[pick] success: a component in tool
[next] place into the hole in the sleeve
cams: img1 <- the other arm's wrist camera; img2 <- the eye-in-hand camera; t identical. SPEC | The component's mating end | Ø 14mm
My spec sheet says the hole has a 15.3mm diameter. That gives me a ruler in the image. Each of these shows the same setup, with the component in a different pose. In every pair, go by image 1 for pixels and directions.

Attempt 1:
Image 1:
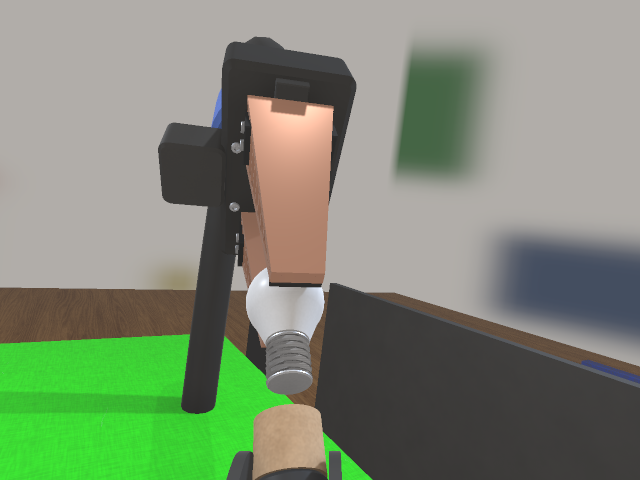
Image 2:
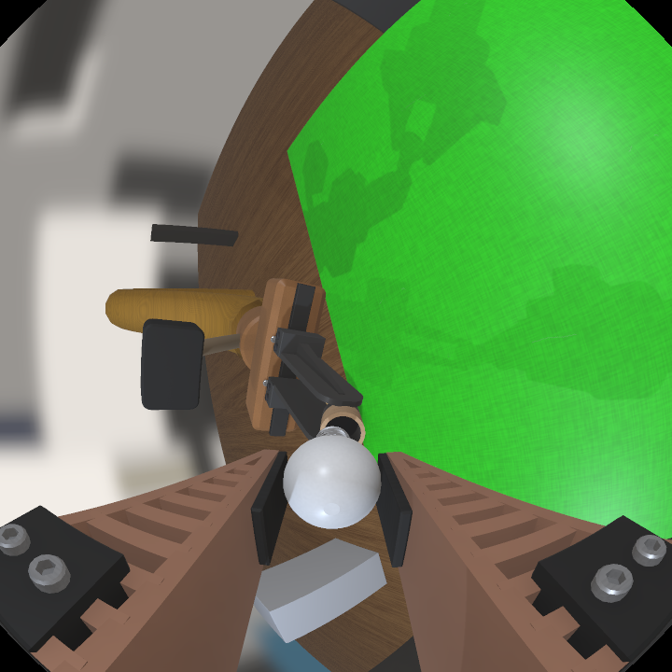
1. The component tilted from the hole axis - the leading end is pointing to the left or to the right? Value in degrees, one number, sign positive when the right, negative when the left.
0
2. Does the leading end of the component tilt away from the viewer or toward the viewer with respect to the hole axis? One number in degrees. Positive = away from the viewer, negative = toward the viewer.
0
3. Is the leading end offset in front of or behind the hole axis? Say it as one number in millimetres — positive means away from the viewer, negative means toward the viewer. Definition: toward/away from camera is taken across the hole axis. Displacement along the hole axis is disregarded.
-3.8
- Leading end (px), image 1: [289, 384]
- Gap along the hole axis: 8.4 mm

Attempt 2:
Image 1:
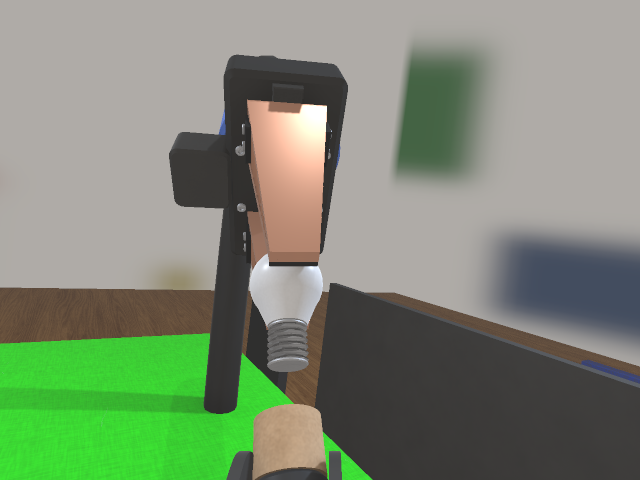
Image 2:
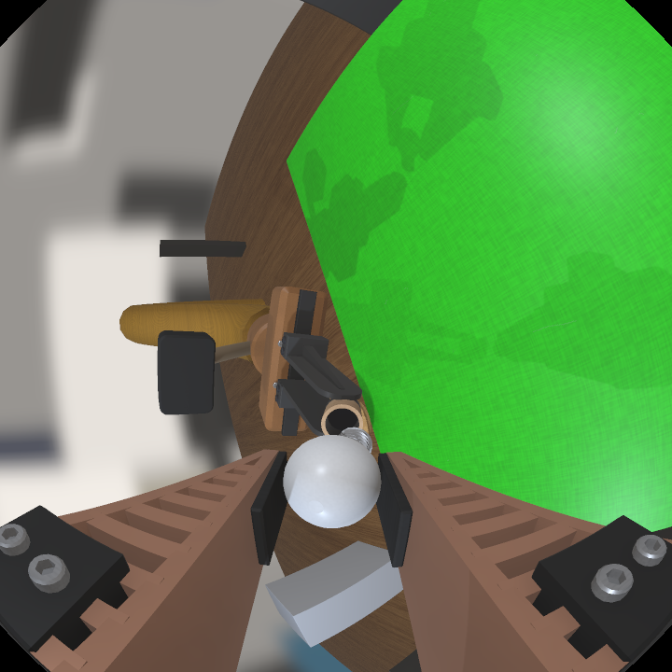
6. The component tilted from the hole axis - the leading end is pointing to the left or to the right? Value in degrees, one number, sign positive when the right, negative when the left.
-2
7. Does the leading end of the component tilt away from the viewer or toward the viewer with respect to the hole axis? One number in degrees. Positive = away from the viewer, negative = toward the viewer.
13
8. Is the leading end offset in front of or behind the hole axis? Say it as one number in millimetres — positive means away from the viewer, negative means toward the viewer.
5.6
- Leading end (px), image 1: [288, 366]
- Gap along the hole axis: 19.5 mm
